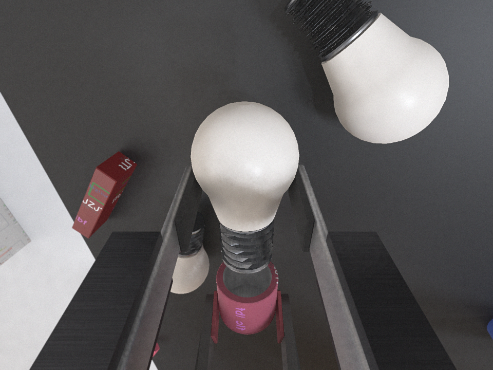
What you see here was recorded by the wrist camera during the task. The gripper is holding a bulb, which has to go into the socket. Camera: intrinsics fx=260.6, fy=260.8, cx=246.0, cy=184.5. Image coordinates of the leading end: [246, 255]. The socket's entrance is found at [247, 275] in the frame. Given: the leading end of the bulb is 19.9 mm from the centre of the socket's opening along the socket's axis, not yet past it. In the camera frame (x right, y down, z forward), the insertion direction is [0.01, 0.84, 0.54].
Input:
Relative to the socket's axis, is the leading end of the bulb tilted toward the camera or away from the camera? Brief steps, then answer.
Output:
Leading end at [246, 255]
50 mm back along its center line: [245, 165]
If it were straight, that would be at [246, 167]
The difference has a component of 2.8 px away from the camera
At about 1.17 px/mm, that's 2.8 / 1.17 = 2.4 mm
Its tail end leans asin(2.4 / 50) = 3° that way, so its leading end points toward the camera
=> Toward

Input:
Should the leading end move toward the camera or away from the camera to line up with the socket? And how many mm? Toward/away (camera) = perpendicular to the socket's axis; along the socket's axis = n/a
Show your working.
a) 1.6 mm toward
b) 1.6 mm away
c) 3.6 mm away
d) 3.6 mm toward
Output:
Leading end at [246, 255], socket at [247, 275]
Gap along the axis ≈ 19.9 mm
Pushed straight in, it lands at [247, 280]
Its miss has a component of 5.4 px toward the camera
Scale that way ≈ 1.52 px/mm
Offset = 5.4 / 1.52 = 3.6 mm
=> c
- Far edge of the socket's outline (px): [247, 256]
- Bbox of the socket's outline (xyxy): [222, 256, 271, 297]
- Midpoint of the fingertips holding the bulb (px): [245, 178]
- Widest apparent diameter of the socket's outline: 49 px
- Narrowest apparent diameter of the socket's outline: 40 px
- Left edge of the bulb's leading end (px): [223, 255]
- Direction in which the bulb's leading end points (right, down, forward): [0.02, 0.87, 0.49]
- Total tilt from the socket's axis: 3°
